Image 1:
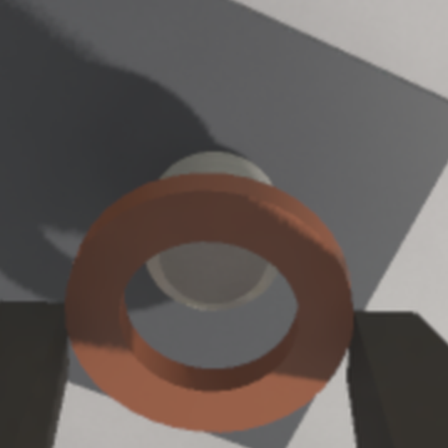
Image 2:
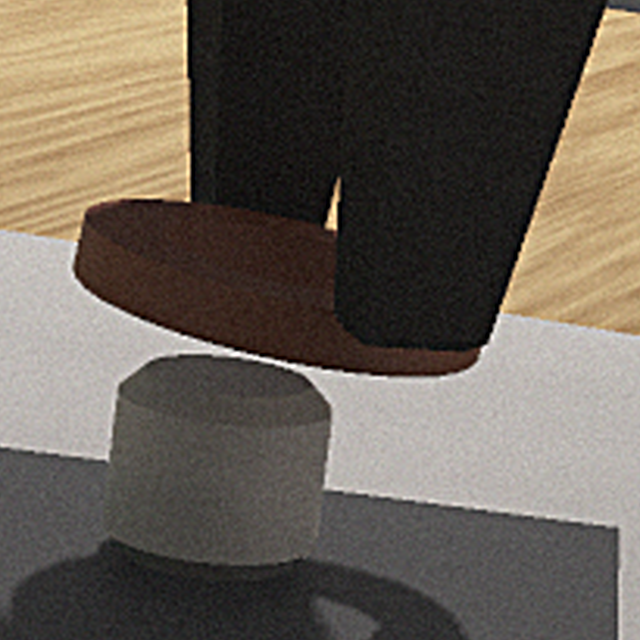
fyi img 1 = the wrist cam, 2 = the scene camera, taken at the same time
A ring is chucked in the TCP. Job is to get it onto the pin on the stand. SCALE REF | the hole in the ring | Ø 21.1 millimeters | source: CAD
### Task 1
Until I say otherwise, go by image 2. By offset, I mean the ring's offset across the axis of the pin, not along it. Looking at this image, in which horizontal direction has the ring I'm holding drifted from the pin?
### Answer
To the right.
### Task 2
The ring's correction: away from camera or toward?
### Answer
Toward the camera.
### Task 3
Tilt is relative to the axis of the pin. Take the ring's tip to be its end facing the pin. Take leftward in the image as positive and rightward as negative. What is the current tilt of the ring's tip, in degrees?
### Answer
6°
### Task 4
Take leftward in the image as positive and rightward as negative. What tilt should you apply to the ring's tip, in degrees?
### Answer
-6°
